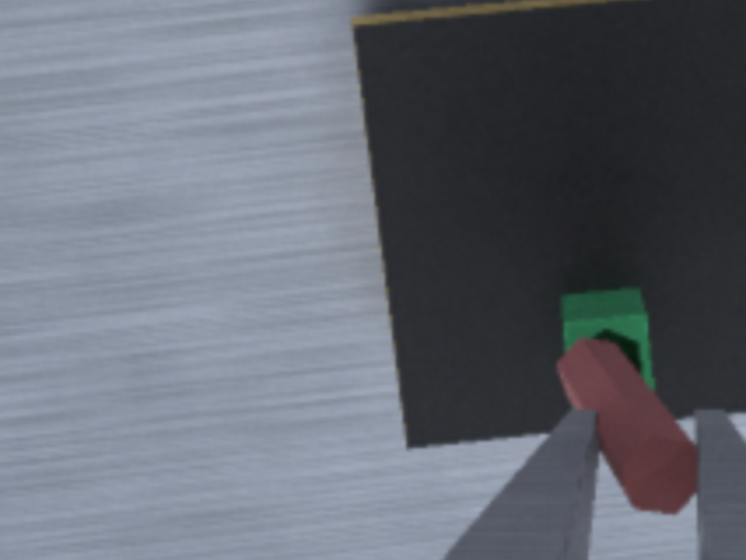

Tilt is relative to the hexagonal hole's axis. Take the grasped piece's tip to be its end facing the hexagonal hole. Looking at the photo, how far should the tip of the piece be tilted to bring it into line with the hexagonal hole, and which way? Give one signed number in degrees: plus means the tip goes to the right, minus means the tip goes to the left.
8°
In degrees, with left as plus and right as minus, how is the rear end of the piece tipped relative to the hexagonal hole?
-8°
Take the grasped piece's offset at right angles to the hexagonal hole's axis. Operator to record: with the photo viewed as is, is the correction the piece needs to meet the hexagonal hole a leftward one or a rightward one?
Rightward
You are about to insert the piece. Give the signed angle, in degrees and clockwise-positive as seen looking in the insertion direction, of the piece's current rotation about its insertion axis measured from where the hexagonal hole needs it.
-12°
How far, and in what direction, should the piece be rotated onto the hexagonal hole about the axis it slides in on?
12 degrees clockwise
